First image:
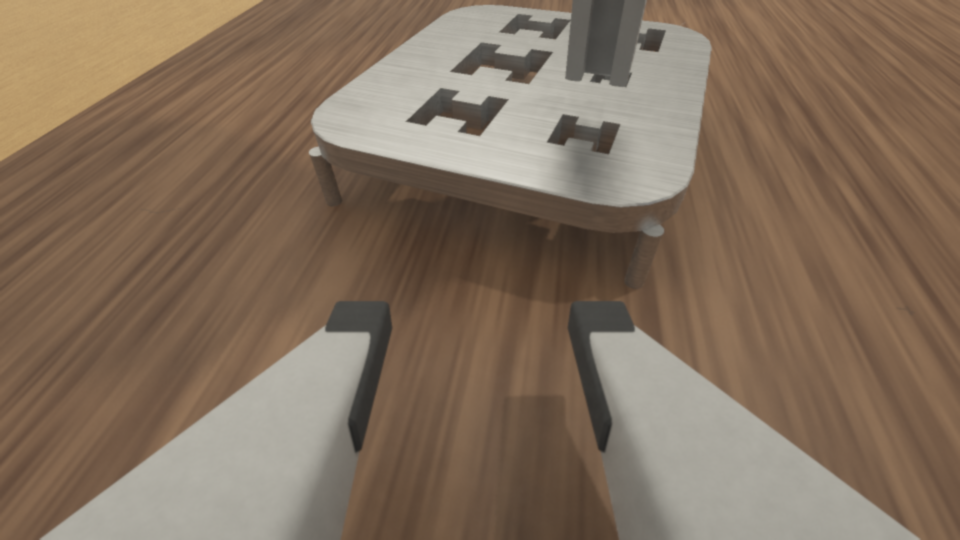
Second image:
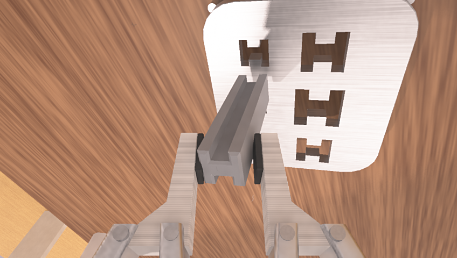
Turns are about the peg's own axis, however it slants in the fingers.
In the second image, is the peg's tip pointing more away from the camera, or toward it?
away

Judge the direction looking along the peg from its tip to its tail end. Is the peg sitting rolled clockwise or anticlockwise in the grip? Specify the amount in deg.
8 degrees clockwise

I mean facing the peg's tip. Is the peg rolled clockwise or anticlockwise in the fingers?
clockwise

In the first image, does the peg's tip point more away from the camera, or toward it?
away
